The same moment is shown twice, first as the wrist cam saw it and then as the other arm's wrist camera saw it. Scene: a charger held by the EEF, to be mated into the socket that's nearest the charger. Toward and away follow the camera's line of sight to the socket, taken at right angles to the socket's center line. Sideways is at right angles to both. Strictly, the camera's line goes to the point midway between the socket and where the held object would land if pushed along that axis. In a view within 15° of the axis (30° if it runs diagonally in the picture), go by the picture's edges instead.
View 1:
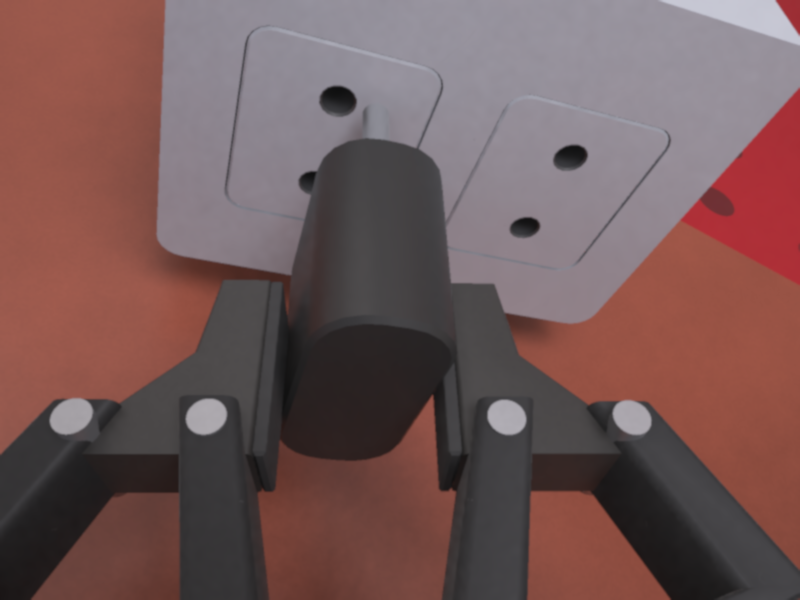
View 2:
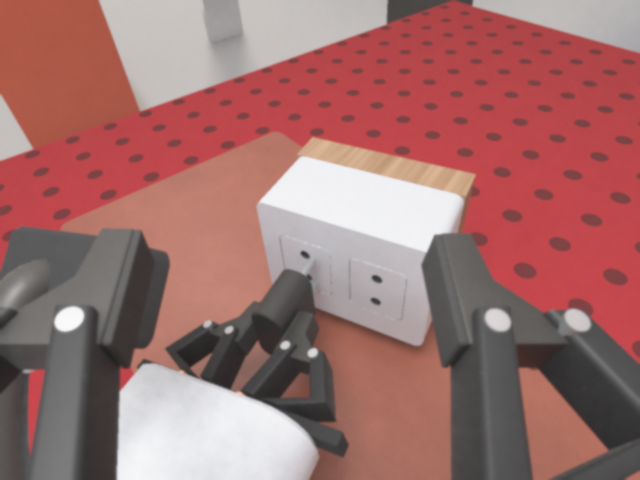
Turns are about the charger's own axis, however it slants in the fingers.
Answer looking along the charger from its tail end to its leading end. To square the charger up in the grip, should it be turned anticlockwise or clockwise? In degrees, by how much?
Anticlockwise, 13°
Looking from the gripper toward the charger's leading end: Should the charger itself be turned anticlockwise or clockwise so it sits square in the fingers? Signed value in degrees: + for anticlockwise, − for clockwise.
13
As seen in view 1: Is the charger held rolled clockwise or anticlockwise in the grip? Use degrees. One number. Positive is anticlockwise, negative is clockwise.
-13
